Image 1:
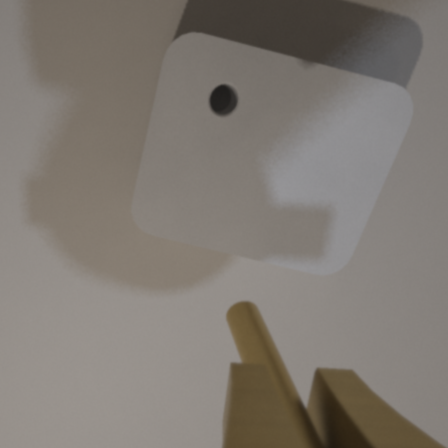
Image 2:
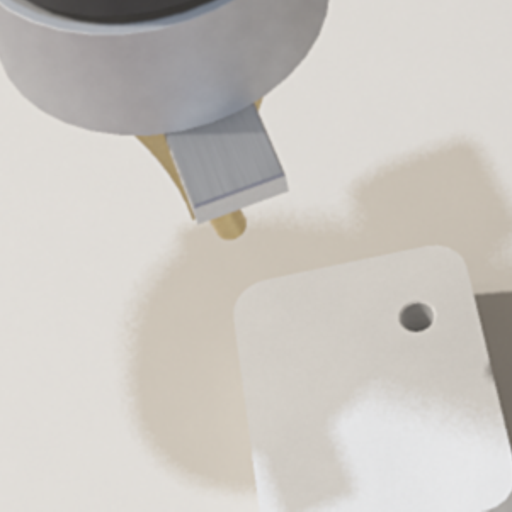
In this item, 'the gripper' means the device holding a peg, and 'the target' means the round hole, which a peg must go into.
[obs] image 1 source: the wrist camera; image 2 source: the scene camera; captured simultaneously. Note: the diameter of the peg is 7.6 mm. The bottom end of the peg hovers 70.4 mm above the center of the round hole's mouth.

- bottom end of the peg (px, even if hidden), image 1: [241, 312]
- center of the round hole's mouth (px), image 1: [224, 99]
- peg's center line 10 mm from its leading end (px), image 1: [252, 338]
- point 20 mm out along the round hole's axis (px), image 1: [230, 101]
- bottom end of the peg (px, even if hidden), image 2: [232, 227]
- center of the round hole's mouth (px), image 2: [417, 316]
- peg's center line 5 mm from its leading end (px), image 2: [226, 218]
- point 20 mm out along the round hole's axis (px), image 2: [412, 274]
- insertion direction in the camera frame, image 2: [0.01, 0.71, 0.70]
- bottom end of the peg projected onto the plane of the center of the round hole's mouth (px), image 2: [269, 381]
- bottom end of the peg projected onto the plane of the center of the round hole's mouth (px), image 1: [216, 231]
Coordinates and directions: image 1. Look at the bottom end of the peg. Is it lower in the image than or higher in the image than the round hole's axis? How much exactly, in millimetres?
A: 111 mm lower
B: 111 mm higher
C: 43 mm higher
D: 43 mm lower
D
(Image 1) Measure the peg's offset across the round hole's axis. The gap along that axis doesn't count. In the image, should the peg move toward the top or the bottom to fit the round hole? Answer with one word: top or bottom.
top
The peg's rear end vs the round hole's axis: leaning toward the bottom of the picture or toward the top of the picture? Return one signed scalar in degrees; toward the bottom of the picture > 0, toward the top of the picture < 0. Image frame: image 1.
9
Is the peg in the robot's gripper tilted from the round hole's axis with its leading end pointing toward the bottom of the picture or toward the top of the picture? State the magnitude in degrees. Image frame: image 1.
9° up
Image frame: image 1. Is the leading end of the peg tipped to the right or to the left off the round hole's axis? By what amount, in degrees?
7° left
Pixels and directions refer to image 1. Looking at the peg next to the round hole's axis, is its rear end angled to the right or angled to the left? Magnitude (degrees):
7° right
